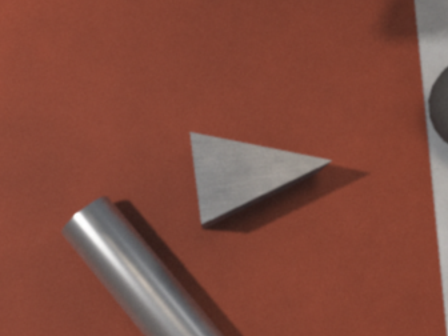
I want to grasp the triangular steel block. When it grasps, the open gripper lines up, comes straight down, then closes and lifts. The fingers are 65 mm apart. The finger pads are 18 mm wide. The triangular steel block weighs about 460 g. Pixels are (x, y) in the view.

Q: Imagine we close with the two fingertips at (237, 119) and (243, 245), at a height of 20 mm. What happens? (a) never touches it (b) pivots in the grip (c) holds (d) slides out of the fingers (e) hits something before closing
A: c
